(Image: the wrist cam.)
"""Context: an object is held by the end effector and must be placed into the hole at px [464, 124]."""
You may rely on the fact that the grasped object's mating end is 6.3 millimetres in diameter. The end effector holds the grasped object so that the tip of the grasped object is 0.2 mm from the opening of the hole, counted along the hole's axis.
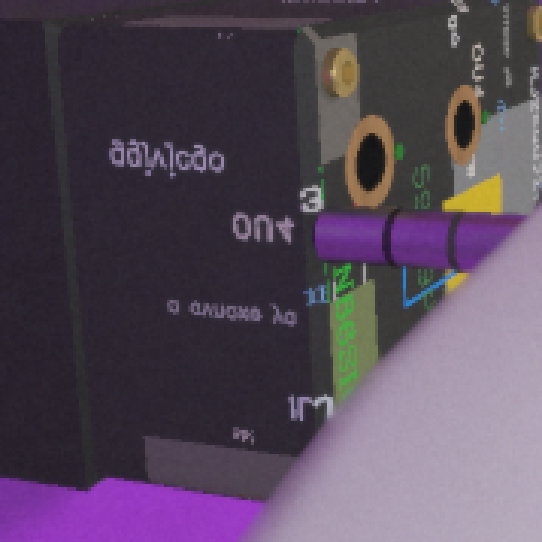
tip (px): (323, 233)
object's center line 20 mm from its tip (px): (490, 243)
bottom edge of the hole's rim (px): (462, 149)
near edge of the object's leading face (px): (311, 233)
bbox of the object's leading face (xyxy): [311, 213, 333, 253]
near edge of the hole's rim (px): (453, 123)
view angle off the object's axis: 58 degrees
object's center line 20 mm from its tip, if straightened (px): (490, 246)
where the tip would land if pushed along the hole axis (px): (321, 233)
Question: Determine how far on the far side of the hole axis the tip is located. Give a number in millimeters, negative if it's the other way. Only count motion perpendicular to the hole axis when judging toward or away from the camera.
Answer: -34.1
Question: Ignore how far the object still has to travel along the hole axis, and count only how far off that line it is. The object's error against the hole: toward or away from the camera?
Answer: Toward
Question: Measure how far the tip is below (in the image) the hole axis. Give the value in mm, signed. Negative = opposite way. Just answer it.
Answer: 14.2
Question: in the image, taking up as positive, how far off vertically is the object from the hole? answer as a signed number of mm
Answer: -14.2 mm
